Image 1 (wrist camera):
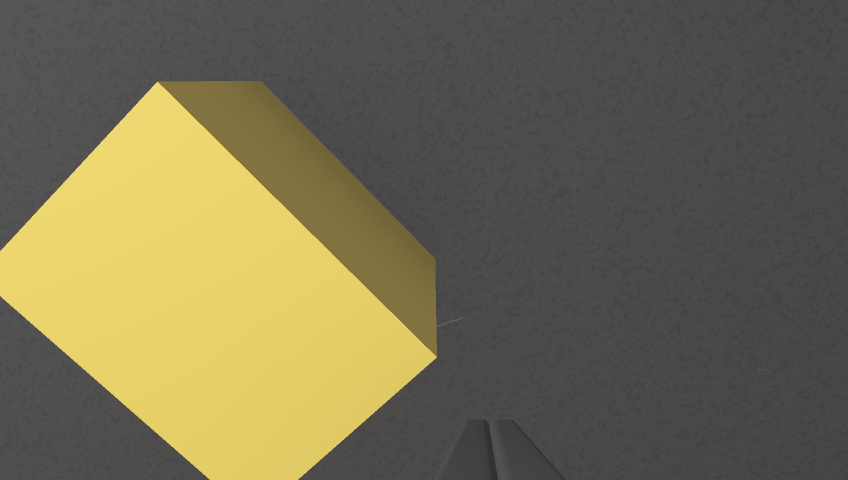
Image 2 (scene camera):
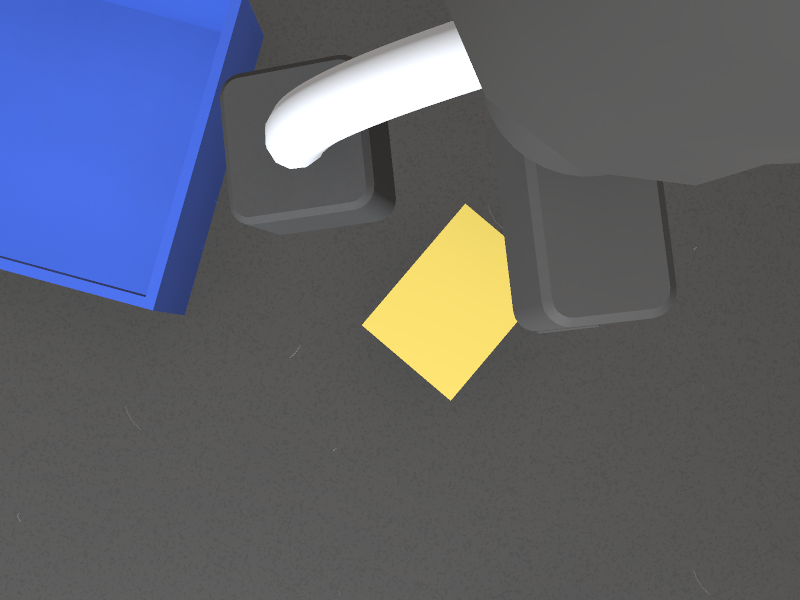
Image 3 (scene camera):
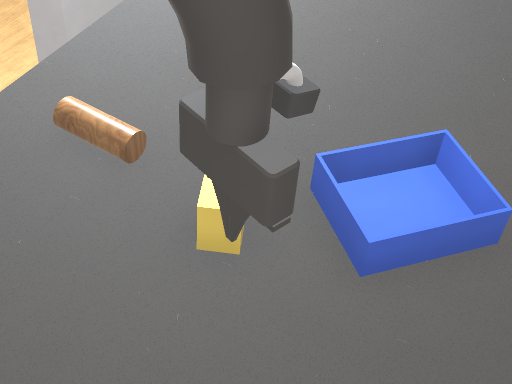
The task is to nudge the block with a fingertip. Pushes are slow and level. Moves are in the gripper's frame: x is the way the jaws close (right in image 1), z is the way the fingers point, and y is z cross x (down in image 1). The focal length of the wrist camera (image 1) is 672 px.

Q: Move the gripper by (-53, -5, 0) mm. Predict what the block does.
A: It slides, and turns clockwise by about 35° (seen from above).
